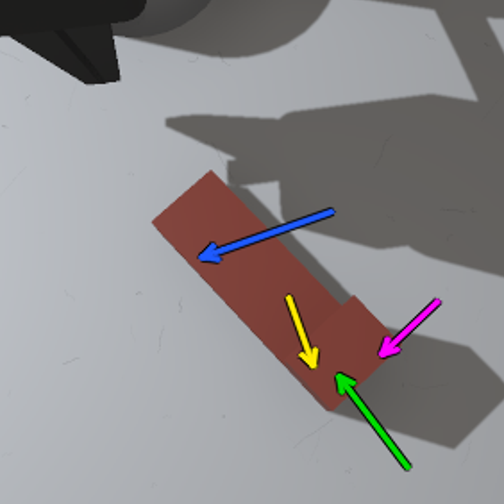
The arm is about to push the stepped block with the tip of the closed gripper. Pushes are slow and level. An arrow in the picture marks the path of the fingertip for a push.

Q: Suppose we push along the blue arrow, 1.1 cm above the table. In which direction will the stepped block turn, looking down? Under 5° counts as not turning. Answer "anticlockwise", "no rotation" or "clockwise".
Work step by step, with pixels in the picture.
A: The push goes from (331, 211) to (202, 257).
In the picture, it goes mostly left.
The center of mass is at (291, 311).
The push's line passes above the center of mass.
Pushing left, above the center of mass, turns it counterclockwise.
Answer: anticlockwise
